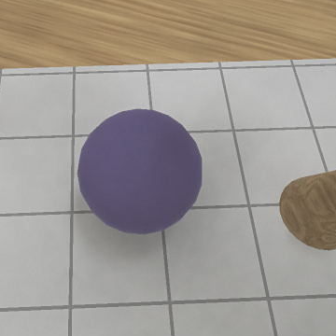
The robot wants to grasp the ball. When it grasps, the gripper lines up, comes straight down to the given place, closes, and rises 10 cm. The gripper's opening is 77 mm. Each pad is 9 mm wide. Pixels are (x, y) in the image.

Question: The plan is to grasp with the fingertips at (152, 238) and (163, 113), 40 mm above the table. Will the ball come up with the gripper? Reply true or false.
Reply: true
